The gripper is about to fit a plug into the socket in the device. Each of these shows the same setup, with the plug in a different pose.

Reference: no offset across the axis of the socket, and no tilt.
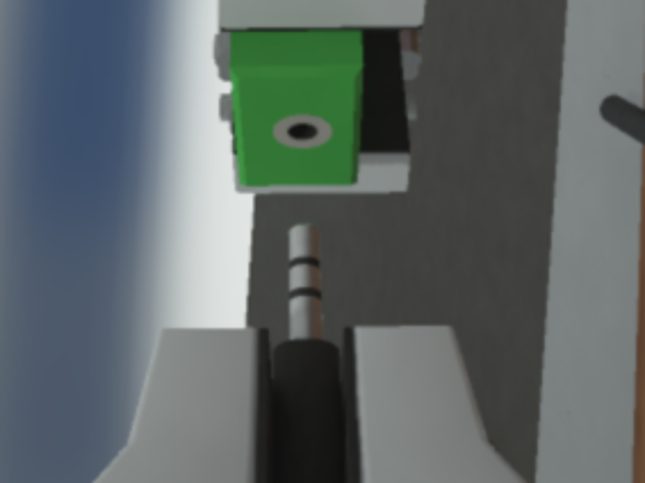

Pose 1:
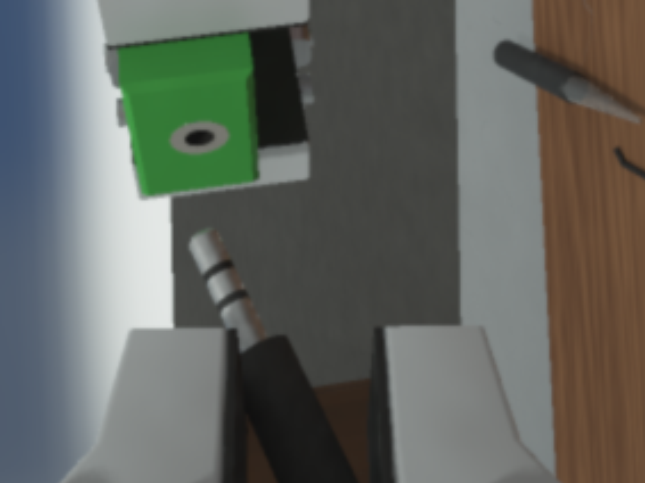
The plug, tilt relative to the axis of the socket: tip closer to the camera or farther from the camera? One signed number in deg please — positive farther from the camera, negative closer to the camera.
-5
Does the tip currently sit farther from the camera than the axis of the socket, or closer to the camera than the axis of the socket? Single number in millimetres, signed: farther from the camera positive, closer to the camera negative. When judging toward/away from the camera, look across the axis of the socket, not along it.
-2.9
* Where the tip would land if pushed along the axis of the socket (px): [191, 125]

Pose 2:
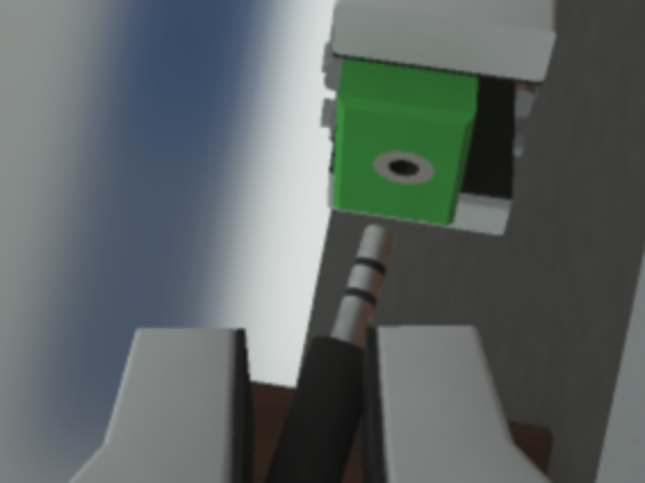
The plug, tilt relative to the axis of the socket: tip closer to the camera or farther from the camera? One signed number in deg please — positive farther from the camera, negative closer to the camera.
-2
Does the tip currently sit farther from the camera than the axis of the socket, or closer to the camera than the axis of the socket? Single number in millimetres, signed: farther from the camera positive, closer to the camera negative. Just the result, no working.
-1.4
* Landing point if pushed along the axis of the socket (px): [389, 159]

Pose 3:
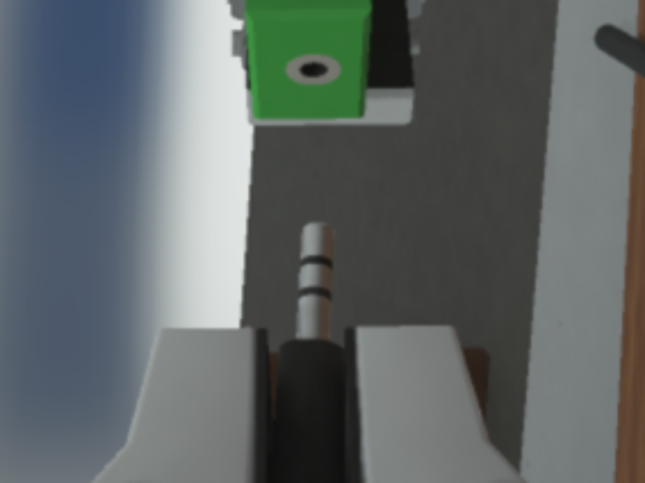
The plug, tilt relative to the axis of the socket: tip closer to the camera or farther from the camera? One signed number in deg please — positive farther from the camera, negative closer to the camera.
+2
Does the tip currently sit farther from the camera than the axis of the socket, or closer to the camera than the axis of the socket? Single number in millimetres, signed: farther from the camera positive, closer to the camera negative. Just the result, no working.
-3.4
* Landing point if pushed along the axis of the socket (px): [314, 55]

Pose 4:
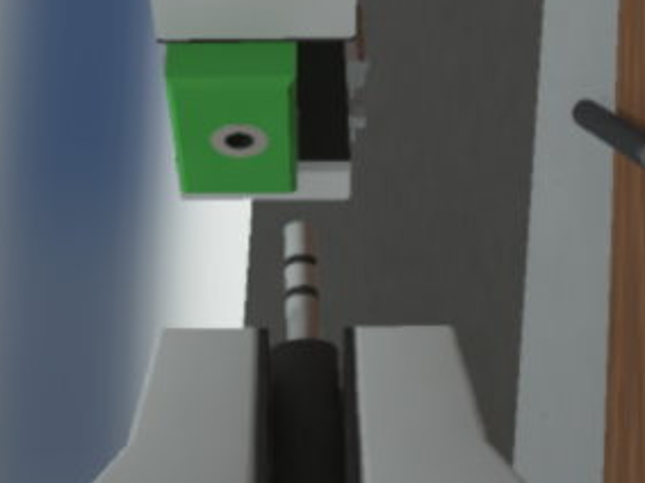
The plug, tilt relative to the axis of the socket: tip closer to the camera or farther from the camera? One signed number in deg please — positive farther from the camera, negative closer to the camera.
-2
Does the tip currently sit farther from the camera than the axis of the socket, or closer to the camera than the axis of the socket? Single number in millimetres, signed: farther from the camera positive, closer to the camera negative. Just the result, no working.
-4.0
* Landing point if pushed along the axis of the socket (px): [298, 123]

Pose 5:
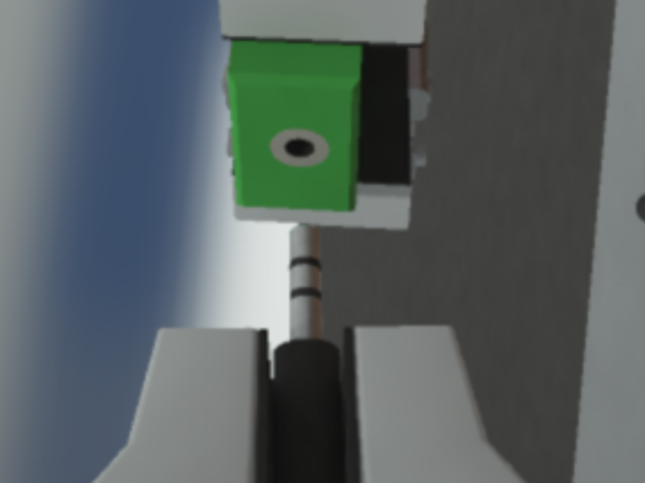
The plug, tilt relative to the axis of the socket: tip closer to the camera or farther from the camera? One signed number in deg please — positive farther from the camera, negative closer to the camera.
-5
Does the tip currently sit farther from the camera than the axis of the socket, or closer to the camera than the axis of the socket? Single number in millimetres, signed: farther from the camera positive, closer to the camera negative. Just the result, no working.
-0.2
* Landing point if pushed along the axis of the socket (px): [309, 147]

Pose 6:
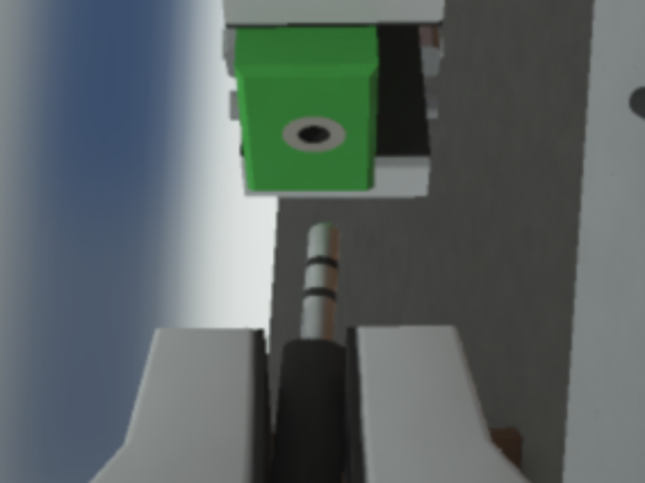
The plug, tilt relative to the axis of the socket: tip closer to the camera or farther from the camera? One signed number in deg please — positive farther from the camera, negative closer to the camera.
0
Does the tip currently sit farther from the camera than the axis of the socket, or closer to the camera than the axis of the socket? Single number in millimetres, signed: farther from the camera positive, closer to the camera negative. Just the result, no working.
+7.9
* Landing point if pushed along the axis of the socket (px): [324, 171]

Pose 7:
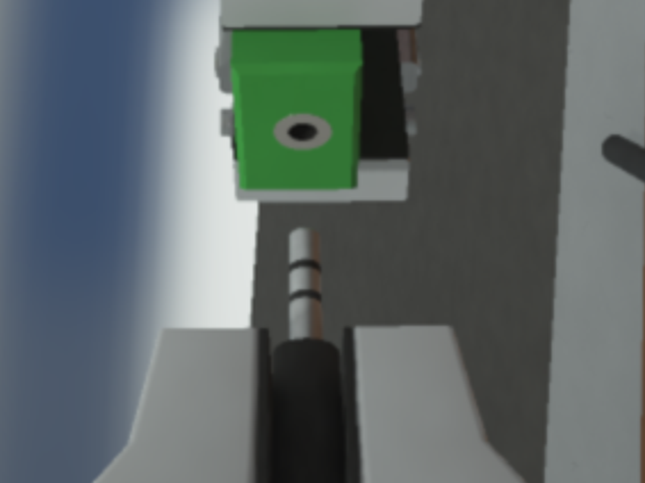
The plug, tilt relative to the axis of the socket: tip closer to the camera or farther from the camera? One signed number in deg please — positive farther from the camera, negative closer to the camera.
0
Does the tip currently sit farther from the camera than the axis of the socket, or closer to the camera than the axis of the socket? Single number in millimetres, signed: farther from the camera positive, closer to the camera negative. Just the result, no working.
0.0
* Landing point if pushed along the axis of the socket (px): [303, 131]
